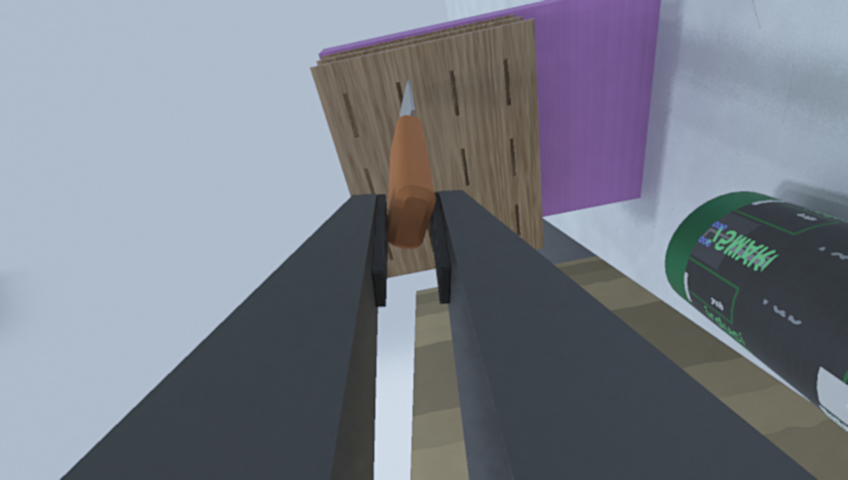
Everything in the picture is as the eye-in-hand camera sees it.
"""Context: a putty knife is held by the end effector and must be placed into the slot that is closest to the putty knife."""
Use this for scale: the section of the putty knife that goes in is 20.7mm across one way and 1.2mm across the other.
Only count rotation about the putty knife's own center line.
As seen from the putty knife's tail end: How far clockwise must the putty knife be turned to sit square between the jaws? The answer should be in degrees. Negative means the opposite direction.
-16
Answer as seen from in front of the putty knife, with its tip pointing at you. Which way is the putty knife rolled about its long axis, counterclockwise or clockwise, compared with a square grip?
counterclockwise
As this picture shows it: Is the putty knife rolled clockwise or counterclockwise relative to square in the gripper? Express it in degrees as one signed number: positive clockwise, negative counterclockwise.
16
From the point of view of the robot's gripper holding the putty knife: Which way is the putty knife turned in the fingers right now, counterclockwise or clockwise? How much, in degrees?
clockwise, 16°
